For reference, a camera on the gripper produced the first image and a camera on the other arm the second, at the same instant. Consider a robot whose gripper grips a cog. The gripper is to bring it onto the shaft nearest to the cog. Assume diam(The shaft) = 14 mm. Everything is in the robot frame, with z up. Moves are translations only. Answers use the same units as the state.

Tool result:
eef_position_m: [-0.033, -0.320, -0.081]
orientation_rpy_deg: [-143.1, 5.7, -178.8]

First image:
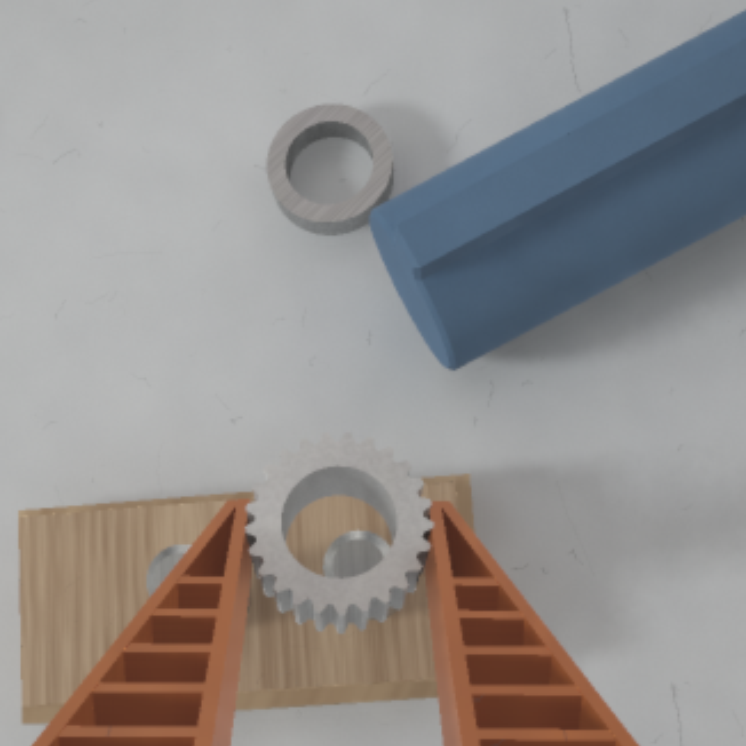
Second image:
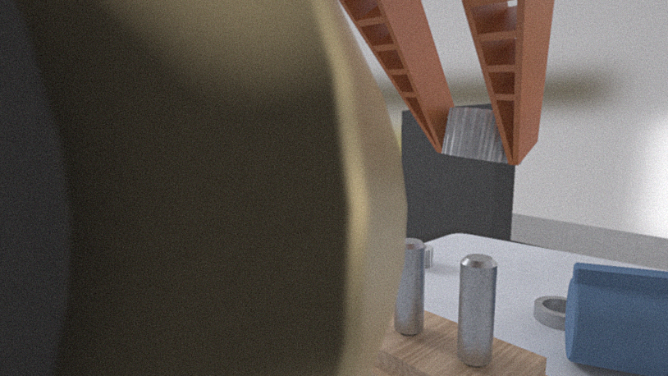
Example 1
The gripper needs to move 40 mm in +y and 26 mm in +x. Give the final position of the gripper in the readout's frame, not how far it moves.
[-0.007, -0.280, -0.081]

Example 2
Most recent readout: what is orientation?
[-143.1, 5.7, -178.8]
